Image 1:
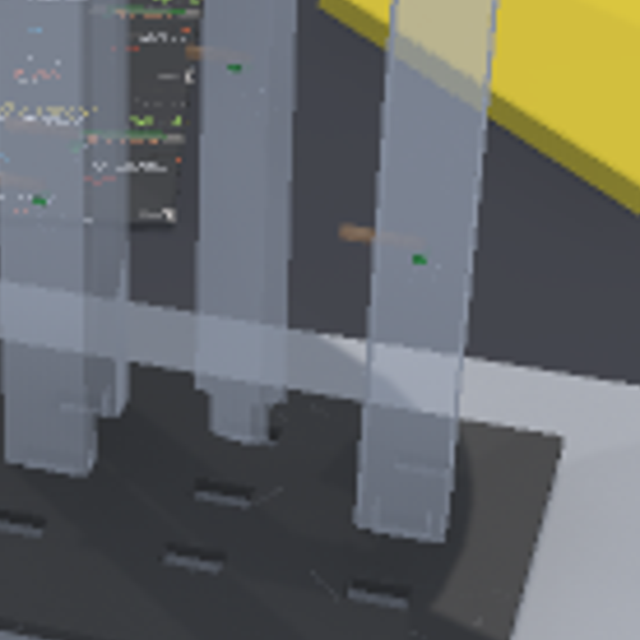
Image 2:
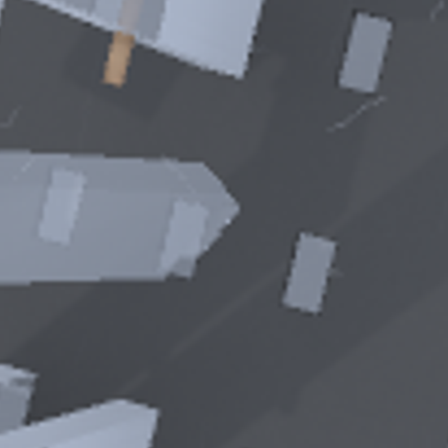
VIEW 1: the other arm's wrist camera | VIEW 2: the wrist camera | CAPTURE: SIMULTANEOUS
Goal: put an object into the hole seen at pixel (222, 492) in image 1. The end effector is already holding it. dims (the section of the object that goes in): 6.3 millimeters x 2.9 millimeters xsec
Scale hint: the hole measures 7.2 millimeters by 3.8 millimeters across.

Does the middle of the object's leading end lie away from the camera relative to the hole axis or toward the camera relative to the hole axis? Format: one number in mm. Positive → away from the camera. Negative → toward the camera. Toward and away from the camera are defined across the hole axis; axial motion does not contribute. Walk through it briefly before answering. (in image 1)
Image 1: tip at (238, 436), hole at (222, 492)
Image 2: tip at (211, 221), hole at (181, 239)
Let g be the gap along the axis, d the offset away from image 1's camera, and s the offset to the right in image 1
s ≈ 1.7 mm
In image 1 it looks 6.6 mm out along the axis: 0.8 g + 0.6 d = 6.6
In image 2 it looks -2.7 mm out along the axis: 0.22 g + 0.98 d = -2.7
Solving: g = 12.4 mm, d = -5.5 mm
Answer: -5.5
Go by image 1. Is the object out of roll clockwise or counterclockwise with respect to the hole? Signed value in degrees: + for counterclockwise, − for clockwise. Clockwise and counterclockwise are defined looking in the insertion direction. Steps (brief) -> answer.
Across its tip, its midline runs from (218, 430) to (258, 441)
Matched to the hole, that would run from (211, 433) to (264, 438)
So it's rolled about 30° clockwise
Answer: -30
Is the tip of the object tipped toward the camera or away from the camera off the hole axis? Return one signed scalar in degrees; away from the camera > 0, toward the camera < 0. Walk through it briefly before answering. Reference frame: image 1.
If it were straight, the object would be seen about 54° from end-on
It's seen about 74° from end-on
Its tail end leans 74 - 54 = 20° away from the camera, so its tip points toward the camera
Answer: -20
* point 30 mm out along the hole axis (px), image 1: (228, 281)
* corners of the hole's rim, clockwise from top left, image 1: (197, 477), (255, 488), (247, 506), (189, 495)
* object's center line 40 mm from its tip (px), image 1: (247, 92)
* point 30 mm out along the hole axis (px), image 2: (102, 238)
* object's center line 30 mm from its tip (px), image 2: (15, 218)
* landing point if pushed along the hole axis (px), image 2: (237, 222)
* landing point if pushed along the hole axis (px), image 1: (235, 521)
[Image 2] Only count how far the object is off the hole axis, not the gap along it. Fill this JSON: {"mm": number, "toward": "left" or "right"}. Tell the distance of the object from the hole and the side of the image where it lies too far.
{"mm": 5.6, "toward": "right"}
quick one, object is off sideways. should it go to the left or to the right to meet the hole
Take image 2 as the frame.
to the left
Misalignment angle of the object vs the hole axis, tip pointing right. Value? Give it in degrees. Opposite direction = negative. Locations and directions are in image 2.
19
